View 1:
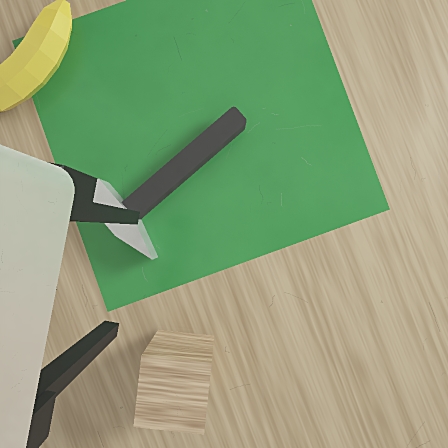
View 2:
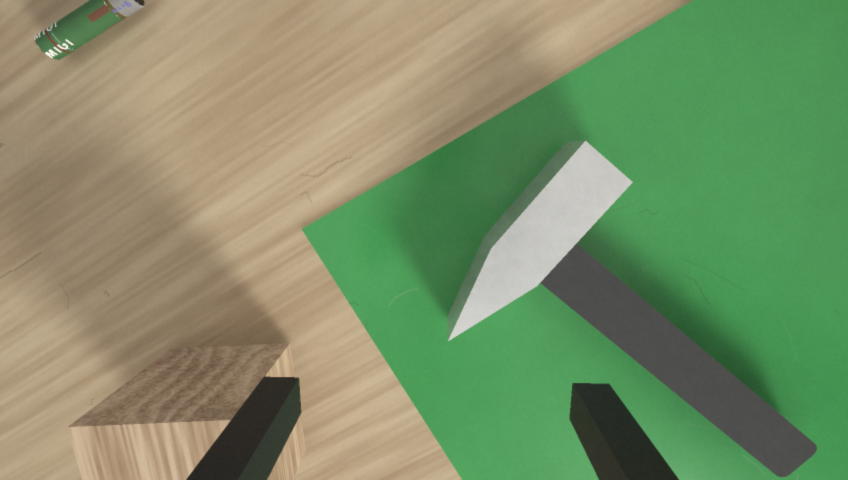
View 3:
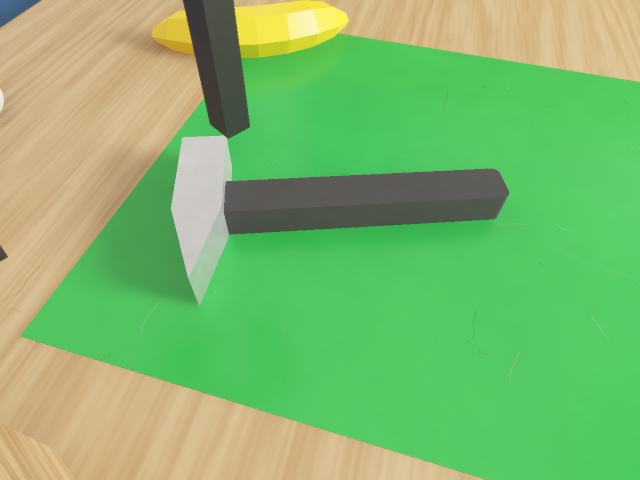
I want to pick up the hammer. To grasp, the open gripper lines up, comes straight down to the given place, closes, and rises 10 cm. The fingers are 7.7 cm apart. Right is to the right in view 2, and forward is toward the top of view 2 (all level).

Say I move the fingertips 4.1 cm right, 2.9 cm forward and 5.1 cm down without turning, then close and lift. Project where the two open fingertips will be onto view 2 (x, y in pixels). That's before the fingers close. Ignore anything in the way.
(442, 253) and (642, 255)

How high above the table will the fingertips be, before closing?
2.7 cm

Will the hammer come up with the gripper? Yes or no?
No
